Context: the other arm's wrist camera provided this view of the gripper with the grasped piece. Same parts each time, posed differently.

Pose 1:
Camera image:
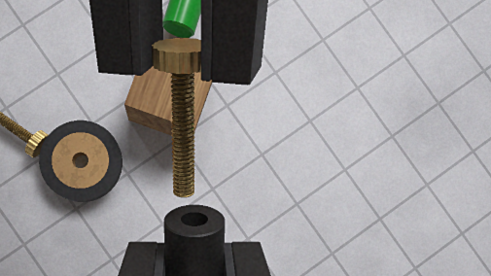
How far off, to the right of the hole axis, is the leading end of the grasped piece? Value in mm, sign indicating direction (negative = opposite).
-2.8
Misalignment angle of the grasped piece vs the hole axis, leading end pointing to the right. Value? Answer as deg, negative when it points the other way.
0
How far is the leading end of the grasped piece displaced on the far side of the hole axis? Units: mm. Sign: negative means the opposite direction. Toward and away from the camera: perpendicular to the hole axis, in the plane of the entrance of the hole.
1.1
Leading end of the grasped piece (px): [183, 192]
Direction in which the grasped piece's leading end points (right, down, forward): [0.00, 0.86, 0.50]
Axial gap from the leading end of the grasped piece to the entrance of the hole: 7.6 mm

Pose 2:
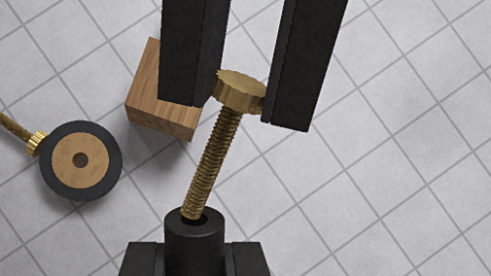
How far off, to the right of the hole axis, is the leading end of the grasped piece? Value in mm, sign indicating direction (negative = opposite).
-1.2
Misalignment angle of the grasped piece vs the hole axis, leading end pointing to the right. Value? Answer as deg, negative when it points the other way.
-19
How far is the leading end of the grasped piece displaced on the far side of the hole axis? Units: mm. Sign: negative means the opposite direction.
0.4
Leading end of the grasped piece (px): [190, 213]
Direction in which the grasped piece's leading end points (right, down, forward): [-0.33, 0.80, 0.51]
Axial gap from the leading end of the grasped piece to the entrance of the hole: 1.5 mm

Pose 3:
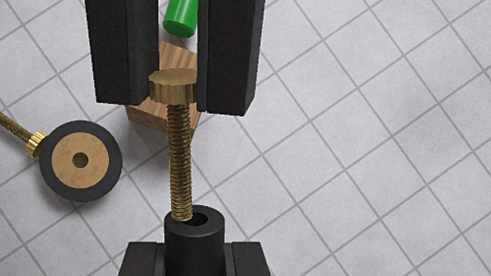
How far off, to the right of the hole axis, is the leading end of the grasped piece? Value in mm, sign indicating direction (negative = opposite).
-3.4
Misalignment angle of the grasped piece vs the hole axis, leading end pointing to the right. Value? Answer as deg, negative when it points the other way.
1
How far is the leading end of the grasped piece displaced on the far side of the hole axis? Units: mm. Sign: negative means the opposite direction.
1.1
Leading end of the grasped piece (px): [181, 216]
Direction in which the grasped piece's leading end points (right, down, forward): [0.02, 0.87, 0.50]
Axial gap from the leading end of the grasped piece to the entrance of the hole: 0.2 mm

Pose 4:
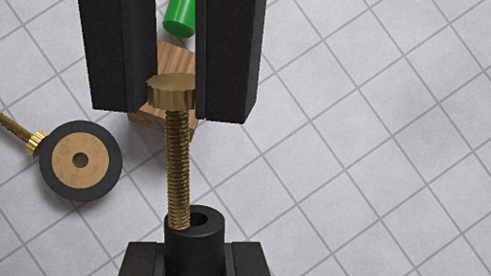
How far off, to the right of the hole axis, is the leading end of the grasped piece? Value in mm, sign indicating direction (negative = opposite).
-4.2
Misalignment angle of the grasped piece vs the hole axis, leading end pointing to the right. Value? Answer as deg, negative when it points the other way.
0
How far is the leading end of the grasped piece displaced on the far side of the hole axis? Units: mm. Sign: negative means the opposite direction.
-3.5
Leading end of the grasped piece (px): [179, 224]
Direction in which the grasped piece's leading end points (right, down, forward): [0.00, 0.86, 0.50]
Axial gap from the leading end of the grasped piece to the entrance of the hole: 0.4 mm

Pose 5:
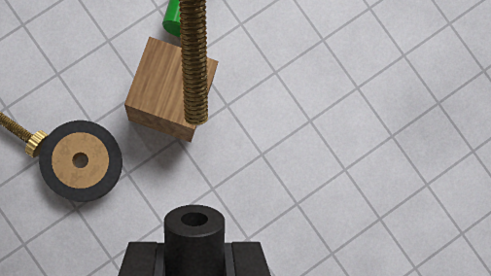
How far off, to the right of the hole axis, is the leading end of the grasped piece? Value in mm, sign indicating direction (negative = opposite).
0.5
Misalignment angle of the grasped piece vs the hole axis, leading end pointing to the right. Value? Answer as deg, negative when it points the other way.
2
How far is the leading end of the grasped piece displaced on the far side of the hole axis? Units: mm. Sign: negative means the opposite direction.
-1.9
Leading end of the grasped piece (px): [196, 119]
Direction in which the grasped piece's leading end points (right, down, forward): [0.03, 0.75, 0.66]
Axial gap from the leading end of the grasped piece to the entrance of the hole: 29.8 mm

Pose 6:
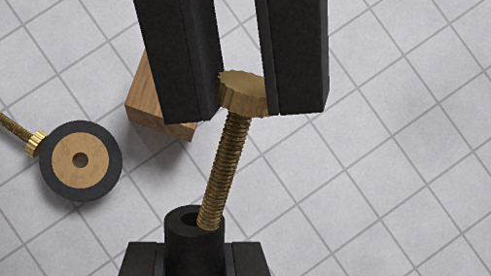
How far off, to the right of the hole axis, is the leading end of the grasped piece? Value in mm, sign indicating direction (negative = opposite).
3.4
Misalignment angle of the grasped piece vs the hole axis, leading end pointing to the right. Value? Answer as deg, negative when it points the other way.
-13
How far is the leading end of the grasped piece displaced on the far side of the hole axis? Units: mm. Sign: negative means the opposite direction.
-8.2
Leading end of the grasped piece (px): [207, 224]
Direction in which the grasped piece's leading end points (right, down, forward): [-0.22, 0.80, 0.56]
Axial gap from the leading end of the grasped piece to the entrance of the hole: 3.4 mm
